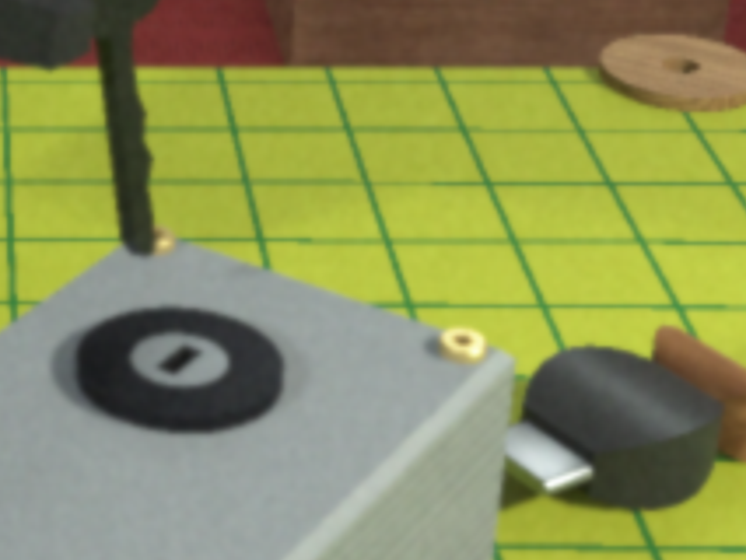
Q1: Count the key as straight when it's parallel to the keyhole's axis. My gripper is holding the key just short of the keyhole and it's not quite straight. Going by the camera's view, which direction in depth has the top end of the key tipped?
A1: Away from the camera
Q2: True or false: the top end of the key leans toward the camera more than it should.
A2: False
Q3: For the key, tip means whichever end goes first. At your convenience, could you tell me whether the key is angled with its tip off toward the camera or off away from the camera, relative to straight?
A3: Toward
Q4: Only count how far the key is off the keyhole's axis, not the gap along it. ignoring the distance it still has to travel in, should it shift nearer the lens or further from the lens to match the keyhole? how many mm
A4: nearer the lens, 15.6 mm
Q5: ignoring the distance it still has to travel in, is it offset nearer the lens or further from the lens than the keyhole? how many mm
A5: further from the lens, 15.6 mm
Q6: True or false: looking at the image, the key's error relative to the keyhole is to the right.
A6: False
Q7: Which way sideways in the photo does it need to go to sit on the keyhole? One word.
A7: right
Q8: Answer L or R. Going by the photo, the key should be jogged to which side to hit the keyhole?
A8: R
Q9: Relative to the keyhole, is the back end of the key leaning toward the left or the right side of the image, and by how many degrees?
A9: Toward the left side, 8 degrees
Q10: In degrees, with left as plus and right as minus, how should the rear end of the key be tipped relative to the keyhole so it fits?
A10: -8°
